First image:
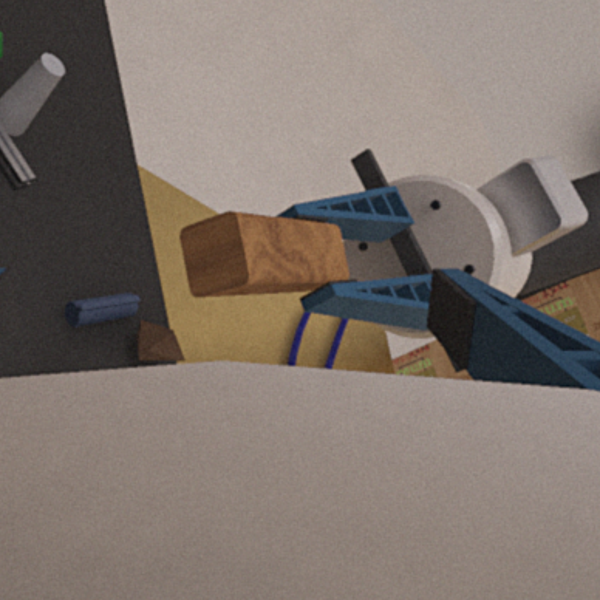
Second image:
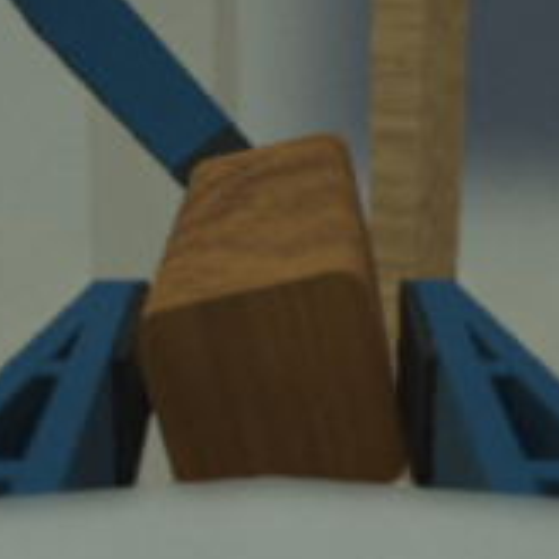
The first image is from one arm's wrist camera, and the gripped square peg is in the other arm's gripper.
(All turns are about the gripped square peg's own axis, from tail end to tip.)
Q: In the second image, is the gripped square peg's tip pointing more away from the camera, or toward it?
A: away
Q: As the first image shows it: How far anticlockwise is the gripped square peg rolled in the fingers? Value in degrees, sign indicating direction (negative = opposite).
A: -14
